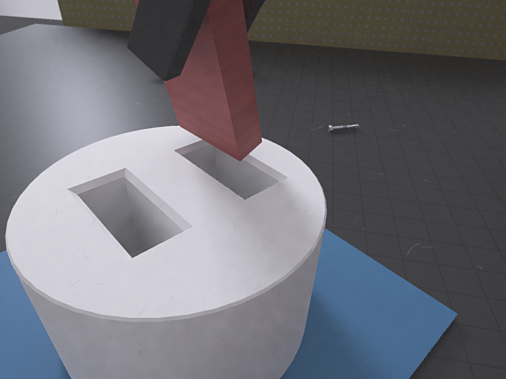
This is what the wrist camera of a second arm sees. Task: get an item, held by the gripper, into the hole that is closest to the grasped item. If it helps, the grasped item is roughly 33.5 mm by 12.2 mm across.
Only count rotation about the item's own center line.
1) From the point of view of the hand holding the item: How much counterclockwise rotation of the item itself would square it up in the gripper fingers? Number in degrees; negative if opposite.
12
